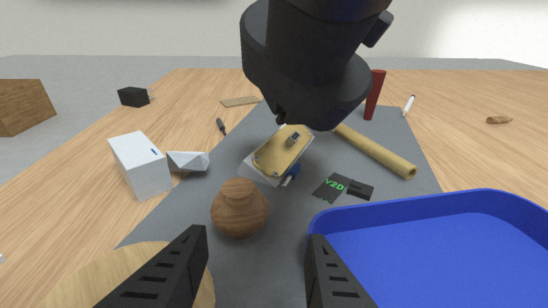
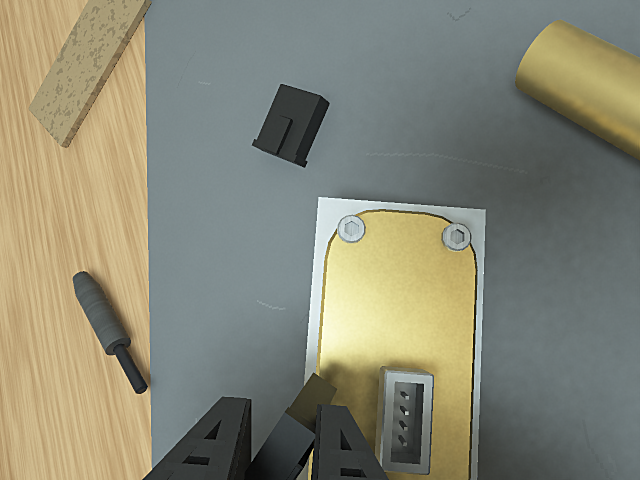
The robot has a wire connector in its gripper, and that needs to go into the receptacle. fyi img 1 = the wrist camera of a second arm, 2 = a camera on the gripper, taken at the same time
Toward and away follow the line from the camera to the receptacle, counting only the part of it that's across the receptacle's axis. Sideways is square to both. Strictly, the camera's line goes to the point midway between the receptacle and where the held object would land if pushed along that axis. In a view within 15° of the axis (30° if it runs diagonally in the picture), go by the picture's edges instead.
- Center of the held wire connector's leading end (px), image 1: (282, 122)
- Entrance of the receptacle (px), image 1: (295, 135)
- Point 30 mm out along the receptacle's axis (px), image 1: (310, 116)
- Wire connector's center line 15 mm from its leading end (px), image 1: (285, 112)
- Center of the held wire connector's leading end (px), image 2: (305, 410)
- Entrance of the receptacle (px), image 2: (407, 422)
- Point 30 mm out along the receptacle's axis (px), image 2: (444, 466)
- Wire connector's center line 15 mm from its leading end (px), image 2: (282, 448)
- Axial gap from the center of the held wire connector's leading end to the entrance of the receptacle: 3 mm
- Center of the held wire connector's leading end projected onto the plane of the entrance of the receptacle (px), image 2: (305, 407)
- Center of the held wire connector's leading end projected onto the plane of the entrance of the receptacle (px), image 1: (281, 124)
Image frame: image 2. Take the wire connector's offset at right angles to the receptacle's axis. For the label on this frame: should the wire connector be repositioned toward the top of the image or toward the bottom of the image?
Bottom
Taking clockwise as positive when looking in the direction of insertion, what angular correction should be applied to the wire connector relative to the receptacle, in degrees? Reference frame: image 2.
-29°
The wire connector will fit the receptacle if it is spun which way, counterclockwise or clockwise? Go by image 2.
counterclockwise
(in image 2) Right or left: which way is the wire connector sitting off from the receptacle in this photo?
left
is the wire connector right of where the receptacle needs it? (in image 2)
no
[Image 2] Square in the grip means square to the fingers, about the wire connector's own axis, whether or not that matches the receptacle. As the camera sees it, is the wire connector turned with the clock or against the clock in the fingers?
with
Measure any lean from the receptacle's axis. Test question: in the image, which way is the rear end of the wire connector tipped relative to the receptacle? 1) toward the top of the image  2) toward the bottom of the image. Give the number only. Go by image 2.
2
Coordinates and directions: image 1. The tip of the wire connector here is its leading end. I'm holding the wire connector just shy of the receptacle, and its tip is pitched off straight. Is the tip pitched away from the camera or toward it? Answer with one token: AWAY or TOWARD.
AWAY
